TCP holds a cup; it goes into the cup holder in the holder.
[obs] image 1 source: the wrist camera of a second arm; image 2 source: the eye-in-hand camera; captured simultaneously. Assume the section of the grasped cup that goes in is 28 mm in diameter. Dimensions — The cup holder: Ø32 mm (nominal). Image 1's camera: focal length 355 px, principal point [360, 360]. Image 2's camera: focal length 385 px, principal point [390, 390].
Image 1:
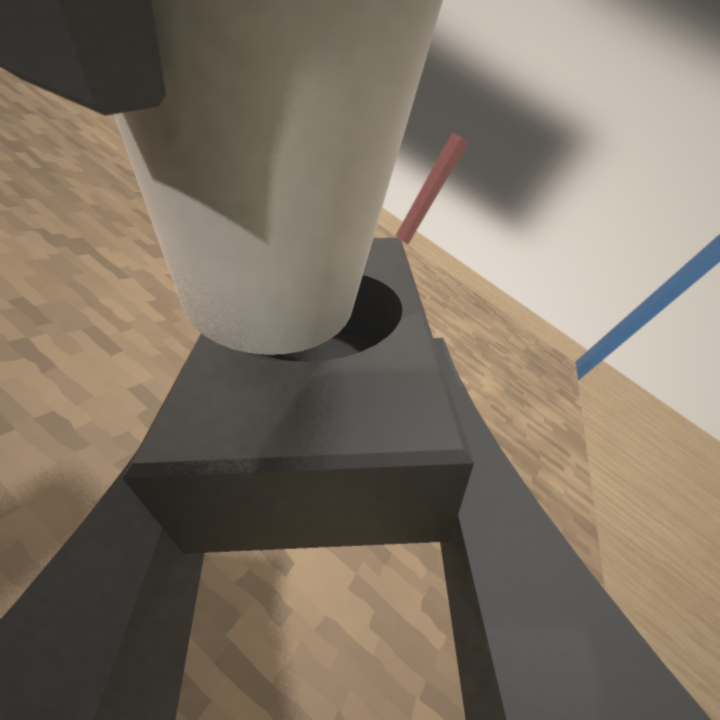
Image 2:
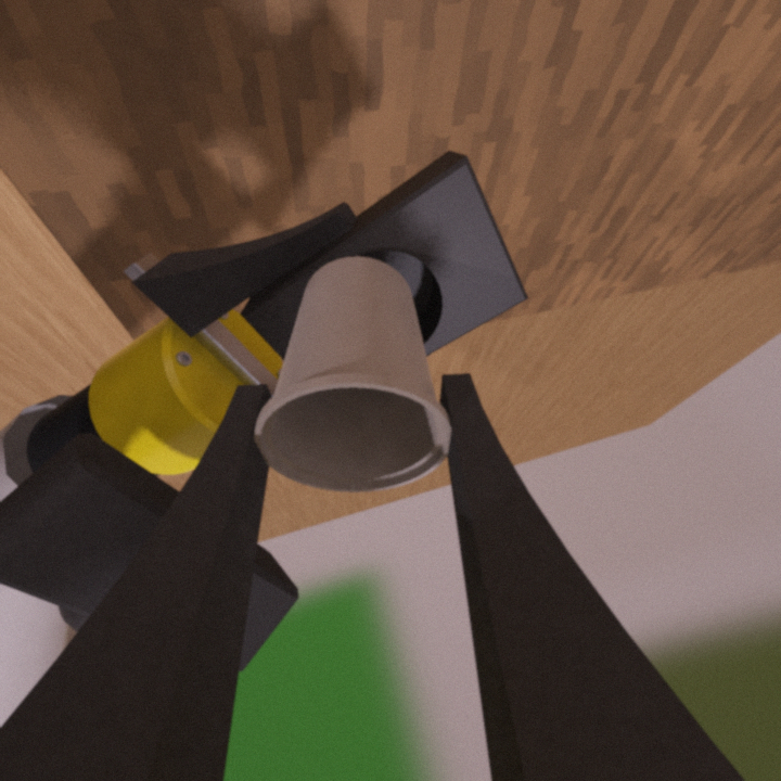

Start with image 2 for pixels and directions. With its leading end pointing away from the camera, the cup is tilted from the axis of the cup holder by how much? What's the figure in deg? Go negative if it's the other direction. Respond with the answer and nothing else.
-14.1
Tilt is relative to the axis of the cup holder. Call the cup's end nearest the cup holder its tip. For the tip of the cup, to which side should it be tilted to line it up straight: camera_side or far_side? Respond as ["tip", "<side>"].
["tip", "far_side"]
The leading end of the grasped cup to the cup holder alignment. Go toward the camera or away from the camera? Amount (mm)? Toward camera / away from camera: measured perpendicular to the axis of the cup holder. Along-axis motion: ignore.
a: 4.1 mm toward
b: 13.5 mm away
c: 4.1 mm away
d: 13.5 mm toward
c
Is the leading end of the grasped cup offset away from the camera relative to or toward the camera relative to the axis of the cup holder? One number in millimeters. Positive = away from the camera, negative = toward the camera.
-4.1
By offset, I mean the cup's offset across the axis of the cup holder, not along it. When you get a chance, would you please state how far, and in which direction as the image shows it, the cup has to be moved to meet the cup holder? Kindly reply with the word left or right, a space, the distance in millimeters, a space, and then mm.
right 7.1 mm
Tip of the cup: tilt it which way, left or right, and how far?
2.7° to the left
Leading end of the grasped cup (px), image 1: [271, 292]
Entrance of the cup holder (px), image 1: [317, 307]
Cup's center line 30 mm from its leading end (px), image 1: [268, 71]
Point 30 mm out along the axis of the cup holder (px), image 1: [295, 117]
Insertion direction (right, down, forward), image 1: [0.02, 0.77, 0.64]
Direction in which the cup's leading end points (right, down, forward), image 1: [-0.17, 0.65, 0.74]
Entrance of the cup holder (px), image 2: [385, 309]
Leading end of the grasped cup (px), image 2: [358, 306]
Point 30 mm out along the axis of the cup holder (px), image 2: [394, 365]
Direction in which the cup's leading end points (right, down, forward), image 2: [-0.04, -0.76, 0.65]
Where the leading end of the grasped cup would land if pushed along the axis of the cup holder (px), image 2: [358, 297]
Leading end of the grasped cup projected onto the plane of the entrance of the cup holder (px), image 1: [277, 321]
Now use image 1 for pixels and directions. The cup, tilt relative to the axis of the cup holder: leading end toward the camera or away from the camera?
Away
